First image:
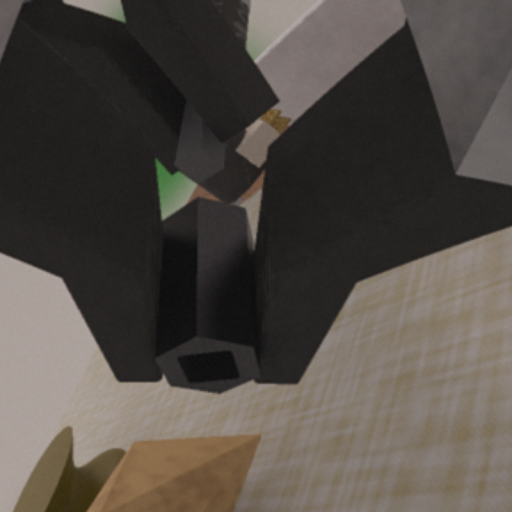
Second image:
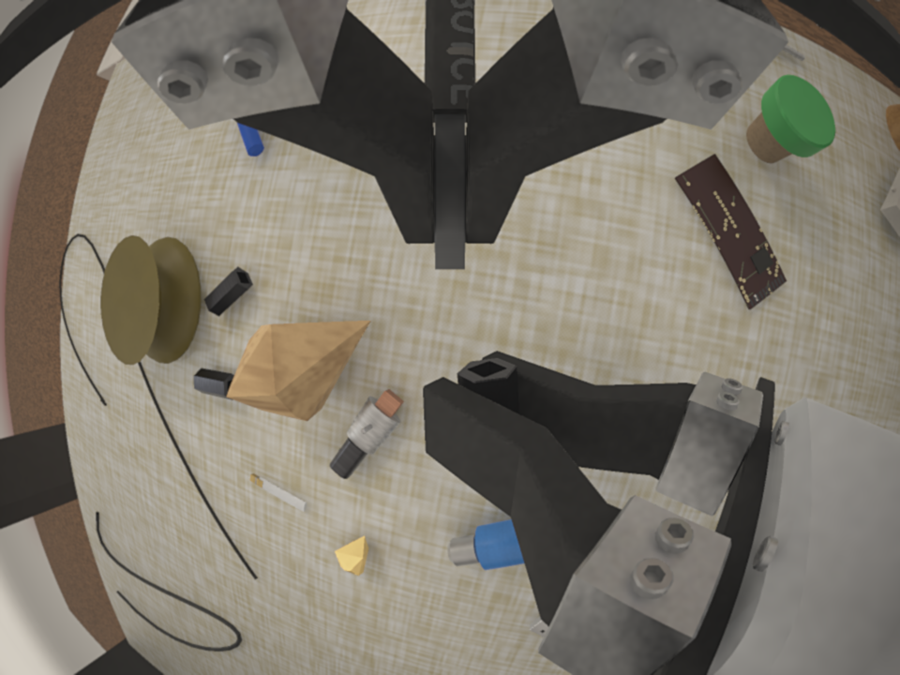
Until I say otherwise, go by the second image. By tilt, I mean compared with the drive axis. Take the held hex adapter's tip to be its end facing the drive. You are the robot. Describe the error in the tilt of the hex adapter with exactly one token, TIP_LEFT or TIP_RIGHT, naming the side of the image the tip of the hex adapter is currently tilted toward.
TIP_LEFT
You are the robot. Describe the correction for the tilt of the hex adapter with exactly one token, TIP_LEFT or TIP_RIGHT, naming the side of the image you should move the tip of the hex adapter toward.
TIP_RIGHT
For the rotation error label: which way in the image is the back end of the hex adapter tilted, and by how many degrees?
Right, 6°
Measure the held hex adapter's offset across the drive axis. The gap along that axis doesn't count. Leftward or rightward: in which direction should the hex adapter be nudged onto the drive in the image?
Leftward
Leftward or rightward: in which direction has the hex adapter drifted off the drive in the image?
Rightward
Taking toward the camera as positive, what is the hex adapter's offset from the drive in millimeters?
3.1 mm
